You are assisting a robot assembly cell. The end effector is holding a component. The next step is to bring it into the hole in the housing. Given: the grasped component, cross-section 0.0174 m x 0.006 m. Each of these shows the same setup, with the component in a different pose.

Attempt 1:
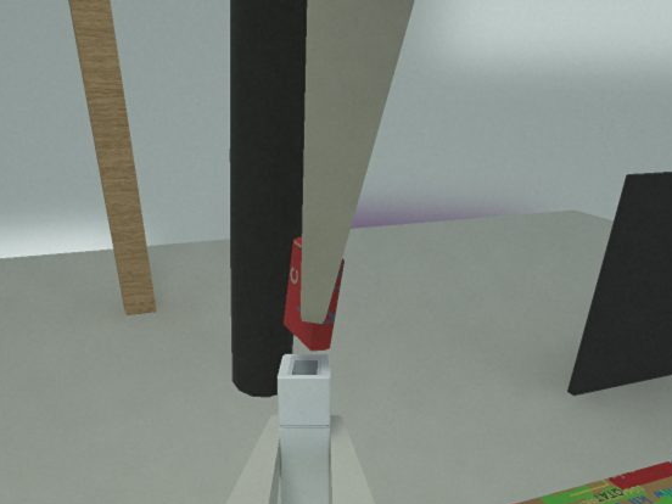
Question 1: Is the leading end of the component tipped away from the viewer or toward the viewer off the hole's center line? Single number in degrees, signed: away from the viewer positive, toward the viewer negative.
10

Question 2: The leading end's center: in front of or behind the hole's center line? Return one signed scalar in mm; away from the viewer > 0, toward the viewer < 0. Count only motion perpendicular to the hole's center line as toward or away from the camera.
0

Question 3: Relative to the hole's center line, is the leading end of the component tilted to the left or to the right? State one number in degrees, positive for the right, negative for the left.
-8

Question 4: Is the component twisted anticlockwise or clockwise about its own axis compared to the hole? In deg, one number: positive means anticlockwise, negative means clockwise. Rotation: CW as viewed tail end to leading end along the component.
27

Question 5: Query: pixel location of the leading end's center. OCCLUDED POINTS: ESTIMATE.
(305, 339)

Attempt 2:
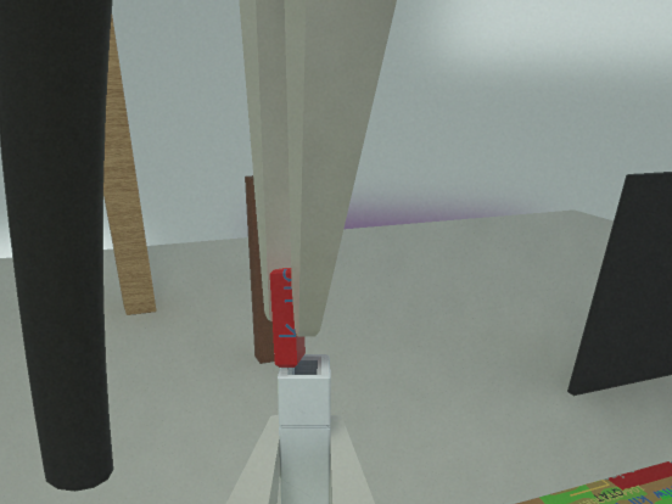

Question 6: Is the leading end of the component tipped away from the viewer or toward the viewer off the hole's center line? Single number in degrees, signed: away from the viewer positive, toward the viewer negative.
-4

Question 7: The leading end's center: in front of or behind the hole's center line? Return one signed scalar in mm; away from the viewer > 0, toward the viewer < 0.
0

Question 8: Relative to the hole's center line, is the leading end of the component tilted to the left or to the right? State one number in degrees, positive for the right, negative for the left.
2

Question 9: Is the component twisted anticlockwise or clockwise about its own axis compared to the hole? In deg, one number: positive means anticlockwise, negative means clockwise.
-6

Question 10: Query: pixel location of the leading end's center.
(291, 362)

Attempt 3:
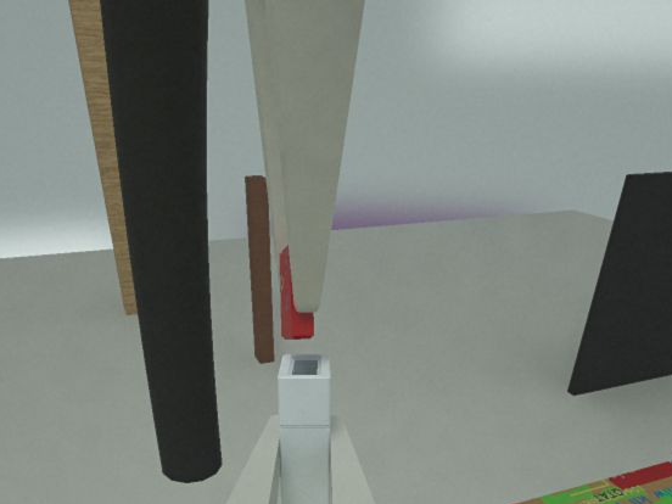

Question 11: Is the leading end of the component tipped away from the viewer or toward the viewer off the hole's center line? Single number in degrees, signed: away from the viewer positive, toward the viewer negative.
-12

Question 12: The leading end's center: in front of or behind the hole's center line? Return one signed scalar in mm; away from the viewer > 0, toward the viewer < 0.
2

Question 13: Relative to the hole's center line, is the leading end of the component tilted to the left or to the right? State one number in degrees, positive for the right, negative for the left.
0

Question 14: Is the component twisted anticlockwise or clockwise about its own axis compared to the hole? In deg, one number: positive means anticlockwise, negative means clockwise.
13

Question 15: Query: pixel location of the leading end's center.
(296, 339)

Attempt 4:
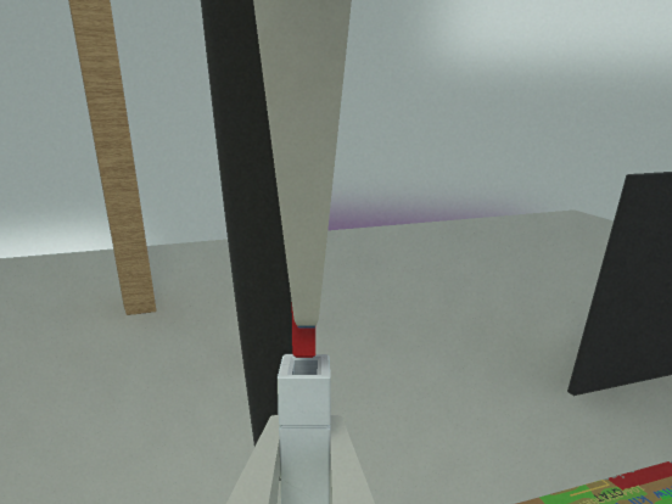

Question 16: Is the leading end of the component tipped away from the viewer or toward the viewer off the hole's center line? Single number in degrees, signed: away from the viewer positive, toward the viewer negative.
0

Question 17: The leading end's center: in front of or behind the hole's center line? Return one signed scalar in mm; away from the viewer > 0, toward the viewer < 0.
0

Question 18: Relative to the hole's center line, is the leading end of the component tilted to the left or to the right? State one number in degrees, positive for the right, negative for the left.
0

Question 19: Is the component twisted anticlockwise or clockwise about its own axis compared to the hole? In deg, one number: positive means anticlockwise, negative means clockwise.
0

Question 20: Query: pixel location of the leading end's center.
(305, 351)

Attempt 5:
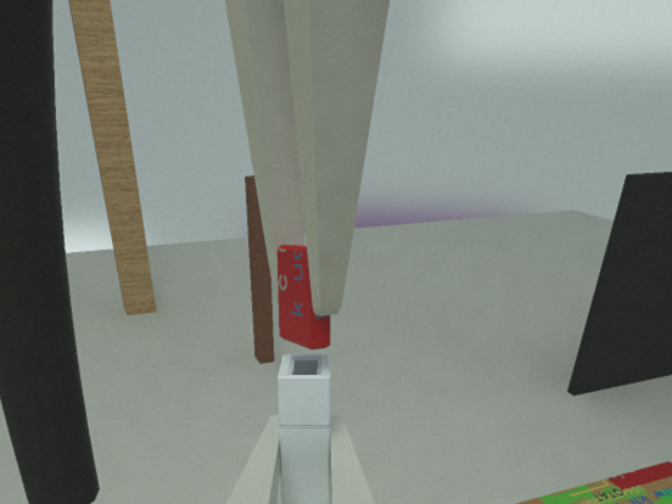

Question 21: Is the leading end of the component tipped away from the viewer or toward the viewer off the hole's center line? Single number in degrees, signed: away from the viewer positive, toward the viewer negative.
-1

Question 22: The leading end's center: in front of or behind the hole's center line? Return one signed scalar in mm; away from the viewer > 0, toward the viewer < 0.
-3

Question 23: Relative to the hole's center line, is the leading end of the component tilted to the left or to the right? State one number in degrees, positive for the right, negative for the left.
0

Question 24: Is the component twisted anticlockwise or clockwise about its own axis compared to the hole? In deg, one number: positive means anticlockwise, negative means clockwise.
31

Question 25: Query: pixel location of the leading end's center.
(304, 343)
